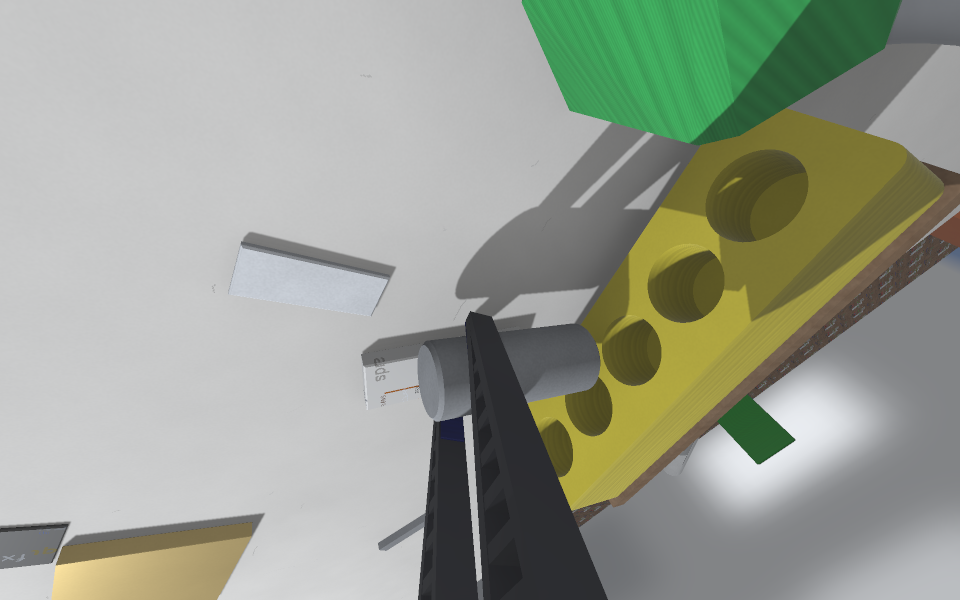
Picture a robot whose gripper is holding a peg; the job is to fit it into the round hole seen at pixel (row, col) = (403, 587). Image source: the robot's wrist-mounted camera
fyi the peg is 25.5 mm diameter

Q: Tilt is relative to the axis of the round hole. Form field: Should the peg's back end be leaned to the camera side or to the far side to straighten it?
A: The back end should be leaned 8° to the camera side.
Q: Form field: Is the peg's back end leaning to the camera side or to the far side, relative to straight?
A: The back end leans 8° to the far side.
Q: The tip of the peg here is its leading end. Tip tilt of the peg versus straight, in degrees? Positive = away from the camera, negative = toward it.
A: -8°
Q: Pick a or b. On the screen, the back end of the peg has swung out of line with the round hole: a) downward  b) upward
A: a
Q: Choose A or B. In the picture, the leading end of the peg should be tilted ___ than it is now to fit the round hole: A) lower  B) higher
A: A
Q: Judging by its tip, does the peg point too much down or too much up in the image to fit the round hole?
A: up
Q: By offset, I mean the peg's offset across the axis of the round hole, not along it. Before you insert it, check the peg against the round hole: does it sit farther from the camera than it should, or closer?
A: Closer
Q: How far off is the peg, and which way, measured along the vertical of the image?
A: 18 mm toward the top
